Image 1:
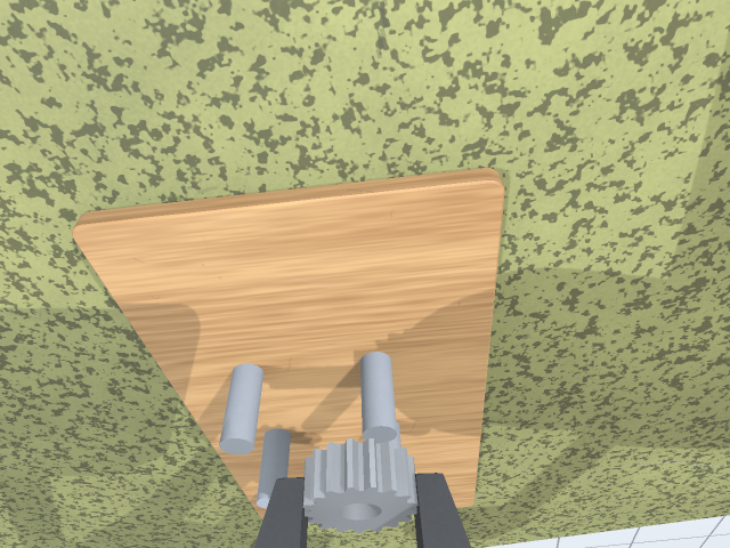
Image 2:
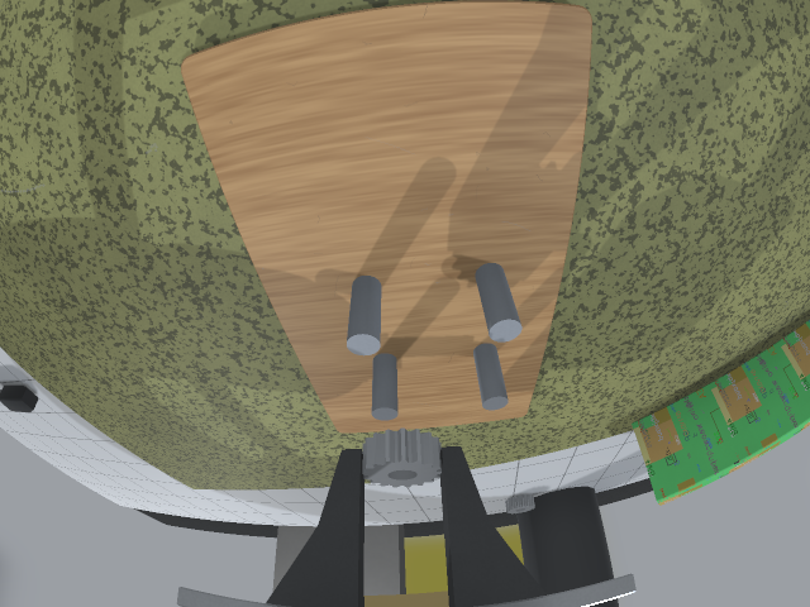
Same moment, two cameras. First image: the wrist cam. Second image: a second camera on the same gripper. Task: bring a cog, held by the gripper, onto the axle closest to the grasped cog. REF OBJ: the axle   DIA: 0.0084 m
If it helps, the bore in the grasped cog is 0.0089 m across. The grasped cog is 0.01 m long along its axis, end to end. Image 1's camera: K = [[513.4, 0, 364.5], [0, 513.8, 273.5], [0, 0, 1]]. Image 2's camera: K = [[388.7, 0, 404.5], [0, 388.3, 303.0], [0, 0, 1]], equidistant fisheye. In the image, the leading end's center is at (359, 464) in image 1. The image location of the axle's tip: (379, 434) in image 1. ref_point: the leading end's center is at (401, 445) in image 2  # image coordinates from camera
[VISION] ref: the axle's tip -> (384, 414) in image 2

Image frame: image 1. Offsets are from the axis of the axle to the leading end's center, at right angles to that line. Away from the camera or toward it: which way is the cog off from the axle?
toward
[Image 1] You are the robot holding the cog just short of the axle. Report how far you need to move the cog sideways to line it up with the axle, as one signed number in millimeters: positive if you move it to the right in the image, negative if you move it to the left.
+5 mm
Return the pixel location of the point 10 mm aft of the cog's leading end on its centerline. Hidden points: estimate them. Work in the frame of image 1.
(360, 511)
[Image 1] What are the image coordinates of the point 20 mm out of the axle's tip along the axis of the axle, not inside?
(384, 521)
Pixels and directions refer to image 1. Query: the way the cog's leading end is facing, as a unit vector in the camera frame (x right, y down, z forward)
[-0.03, -0.70, 0.71]
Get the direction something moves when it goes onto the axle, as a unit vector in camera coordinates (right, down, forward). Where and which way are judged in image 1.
[-0.03, -0.70, 0.71]
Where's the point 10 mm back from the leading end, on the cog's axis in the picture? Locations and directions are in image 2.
(402, 474)
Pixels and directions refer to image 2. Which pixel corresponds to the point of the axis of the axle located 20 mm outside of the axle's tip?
(385, 472)
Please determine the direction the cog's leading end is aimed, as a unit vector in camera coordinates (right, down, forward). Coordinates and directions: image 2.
[-0.03, -0.70, 0.71]
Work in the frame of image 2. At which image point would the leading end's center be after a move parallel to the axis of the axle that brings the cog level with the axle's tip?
(401, 420)
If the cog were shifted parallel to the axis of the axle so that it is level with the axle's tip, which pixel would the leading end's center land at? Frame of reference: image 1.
(358, 426)
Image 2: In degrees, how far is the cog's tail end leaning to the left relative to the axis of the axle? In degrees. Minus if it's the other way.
0
